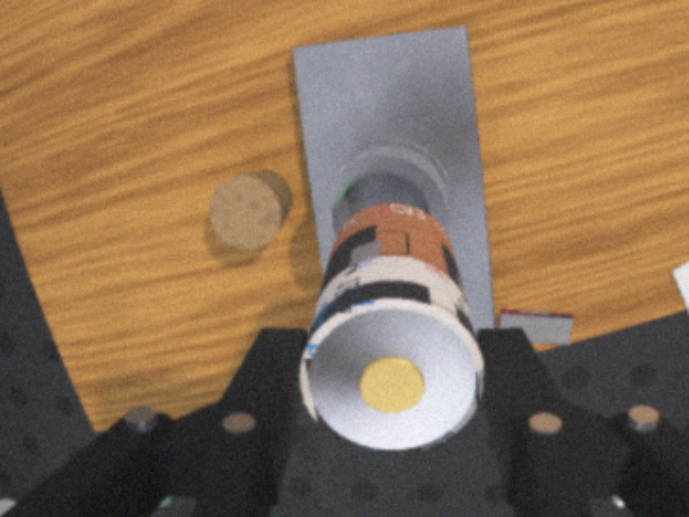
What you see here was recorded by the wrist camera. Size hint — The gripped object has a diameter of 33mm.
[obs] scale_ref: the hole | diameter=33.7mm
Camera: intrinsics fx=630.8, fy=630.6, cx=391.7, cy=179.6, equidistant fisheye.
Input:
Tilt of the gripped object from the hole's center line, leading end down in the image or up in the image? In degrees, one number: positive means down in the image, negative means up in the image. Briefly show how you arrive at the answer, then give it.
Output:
Leading end at (392, 262)
50 mm back along its center line: (392, 354)
If it were straight, that would be at (372, 339)
The difference has a component of 14.8 px down in the image
At about 4.69 px/mm, that's 14.8 / 4.69 = 3.2 mm
Its tail end leans asin(3.2 / 50) = 4° that way, so its leading end points up in the image
=> -4

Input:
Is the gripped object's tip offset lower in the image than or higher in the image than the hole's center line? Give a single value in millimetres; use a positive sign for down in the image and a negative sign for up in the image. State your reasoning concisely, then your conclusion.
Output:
Leading end at (392, 262), hole at (383, 220)
Gap along the axis ≈ 57.4 mm
Pushed straight in, it lands at (404, 214)
Its miss has a component of 6.0 px up in the image
Scale that way ≈ 2.74 px/mm
Offset = 6.0 / 2.74 = 2.2 mm
=> -2.2

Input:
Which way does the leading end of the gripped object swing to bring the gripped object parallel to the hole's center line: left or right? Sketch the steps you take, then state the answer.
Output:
Leading end at (392, 262)
50 mm back along its center line: (392, 354)
If it were straight, that would be at (372, 339)
The difference has a component of 19.9 px right
At about 5.21 px/mm, that's 19.9 / 5.21 = 3.8 mm
Its tail end leans asin(3.8 / 50) = 4° that way, so its leading end points left
=> right

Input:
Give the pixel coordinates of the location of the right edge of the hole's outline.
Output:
(430, 221)

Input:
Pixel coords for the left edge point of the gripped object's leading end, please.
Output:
(330, 262)

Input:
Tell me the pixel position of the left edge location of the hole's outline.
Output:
(336, 219)

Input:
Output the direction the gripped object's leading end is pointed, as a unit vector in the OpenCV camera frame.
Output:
[0.00, -0.23, 0.97]

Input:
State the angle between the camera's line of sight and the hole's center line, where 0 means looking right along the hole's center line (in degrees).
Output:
14

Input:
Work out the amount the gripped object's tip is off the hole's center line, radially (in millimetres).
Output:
8.0
